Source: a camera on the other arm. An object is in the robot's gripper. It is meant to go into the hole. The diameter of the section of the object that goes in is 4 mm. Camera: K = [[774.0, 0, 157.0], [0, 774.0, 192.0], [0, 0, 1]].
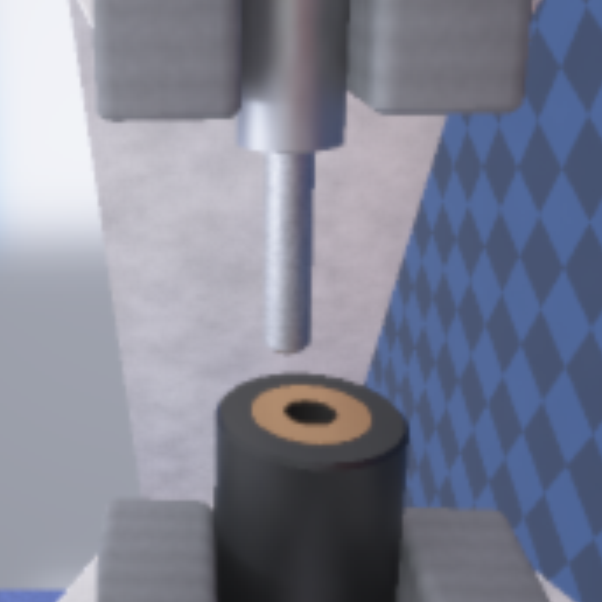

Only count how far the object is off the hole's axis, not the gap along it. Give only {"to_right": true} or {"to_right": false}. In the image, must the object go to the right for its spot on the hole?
{"to_right": true}
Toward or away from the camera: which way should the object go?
Toward the camera
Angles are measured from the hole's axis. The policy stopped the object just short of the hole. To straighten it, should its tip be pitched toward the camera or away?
Its tip should be pitched toward the camera.
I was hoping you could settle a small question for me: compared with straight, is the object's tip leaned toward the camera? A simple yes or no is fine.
No
